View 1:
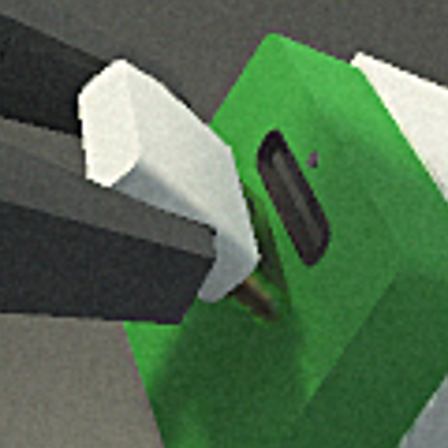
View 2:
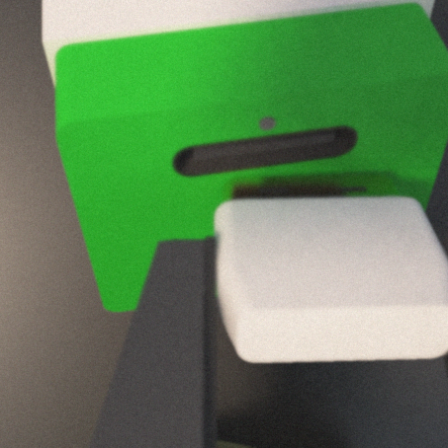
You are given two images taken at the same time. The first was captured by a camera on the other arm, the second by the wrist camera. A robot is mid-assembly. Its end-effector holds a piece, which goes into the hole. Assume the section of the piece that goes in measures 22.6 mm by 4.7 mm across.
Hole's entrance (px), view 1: [291, 194]
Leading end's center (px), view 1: [263, 261]
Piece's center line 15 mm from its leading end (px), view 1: [179, 186]
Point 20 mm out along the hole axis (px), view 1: [150, 145]
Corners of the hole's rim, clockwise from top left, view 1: [274, 126], [332, 236], [310, 269], [254, 157]
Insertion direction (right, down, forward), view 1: [0.79, 0.37, 0.49]
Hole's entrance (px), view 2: [265, 151]
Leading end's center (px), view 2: [307, 190]
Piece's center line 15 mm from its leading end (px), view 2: [326, 260]
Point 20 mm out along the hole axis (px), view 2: [302, 286]
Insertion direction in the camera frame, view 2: [-0.15, -0.74, 0.65]
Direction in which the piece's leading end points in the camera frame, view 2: [-0.03, -0.51, 0.86]
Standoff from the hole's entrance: 1.9 mm
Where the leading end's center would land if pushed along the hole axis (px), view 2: [304, 179]
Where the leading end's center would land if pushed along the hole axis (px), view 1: [276, 265]
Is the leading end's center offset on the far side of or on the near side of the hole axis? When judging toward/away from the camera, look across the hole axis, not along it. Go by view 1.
Near side
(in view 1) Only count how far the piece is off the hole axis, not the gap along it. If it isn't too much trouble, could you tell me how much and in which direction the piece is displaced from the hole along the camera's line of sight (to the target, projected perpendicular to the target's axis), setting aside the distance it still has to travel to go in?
1.7 mm toward the camera
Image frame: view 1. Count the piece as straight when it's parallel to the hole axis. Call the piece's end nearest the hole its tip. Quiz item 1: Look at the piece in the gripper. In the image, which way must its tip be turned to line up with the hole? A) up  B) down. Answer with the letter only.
A
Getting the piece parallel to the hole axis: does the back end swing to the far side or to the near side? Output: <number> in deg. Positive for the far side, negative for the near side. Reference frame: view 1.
3
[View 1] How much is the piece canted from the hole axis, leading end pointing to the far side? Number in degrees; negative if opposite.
3
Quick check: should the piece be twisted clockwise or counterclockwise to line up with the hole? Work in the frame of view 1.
counterclockwise
